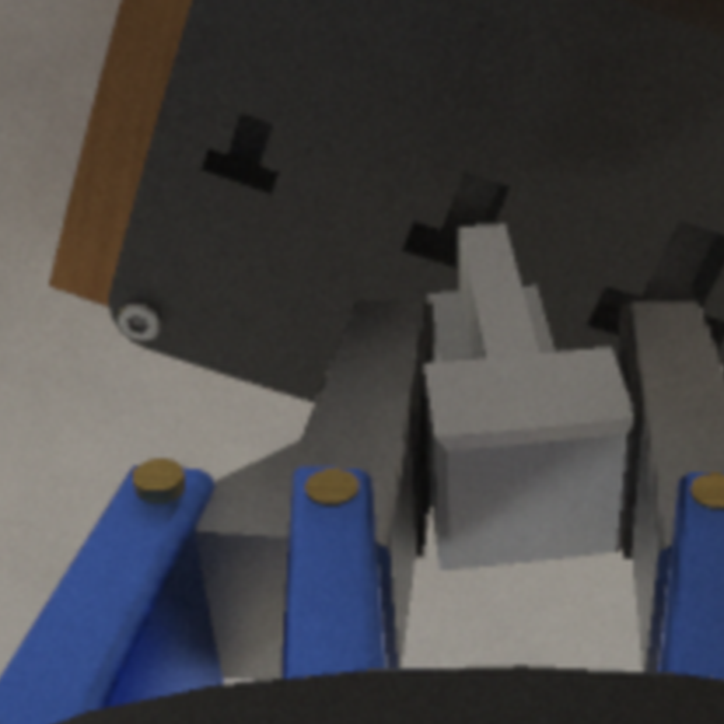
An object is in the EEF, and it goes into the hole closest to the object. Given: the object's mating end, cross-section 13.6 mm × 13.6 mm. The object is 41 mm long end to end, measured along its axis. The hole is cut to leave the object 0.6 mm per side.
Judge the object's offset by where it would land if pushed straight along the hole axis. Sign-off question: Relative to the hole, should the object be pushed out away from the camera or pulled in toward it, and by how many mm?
Out away from the camera, 3.8 mm
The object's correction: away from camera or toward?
Away from the camera.
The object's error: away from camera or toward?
Toward the camera.
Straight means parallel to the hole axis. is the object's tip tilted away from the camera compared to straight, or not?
no
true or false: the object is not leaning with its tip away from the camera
true
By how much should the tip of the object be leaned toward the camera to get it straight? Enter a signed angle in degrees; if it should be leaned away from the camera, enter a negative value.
-4°
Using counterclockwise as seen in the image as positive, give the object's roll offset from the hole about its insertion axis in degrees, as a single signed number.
21
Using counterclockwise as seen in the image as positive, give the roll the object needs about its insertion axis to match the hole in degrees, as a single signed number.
-21
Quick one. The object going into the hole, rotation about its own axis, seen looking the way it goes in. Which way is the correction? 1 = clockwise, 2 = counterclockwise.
1
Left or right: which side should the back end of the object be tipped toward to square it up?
Left
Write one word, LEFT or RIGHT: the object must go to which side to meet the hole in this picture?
LEFT
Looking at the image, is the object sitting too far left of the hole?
No
